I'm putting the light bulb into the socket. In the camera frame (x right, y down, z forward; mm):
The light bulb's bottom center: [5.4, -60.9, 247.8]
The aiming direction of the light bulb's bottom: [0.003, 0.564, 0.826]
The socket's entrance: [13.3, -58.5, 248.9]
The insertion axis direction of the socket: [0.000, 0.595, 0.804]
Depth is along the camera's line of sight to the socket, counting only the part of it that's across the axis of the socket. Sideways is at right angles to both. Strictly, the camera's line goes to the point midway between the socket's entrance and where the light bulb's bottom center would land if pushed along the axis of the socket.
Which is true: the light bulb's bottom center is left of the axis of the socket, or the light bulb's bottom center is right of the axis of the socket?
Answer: Left

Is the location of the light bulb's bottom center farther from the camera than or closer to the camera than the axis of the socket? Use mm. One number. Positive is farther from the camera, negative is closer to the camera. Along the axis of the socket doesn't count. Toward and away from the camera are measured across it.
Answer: 0.9

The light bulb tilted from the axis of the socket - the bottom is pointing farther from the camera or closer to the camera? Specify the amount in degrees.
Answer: 2° farther
